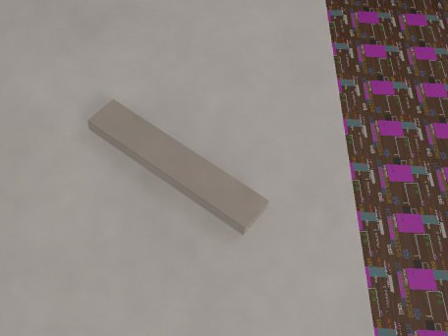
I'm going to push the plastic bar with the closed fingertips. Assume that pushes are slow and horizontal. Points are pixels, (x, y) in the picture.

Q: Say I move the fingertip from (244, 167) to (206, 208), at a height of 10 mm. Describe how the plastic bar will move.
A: It slides, and turns clockwise by about 25° (seen from above).
